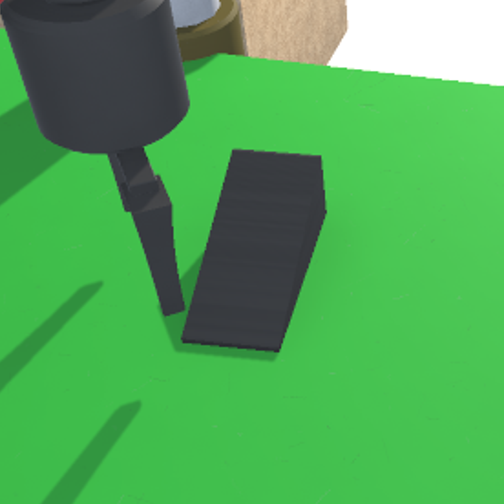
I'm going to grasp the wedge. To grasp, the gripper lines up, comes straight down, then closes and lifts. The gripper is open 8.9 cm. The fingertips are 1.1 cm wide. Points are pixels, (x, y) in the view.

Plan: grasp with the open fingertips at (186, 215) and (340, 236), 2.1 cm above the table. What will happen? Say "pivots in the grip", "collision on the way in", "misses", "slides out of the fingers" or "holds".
holds
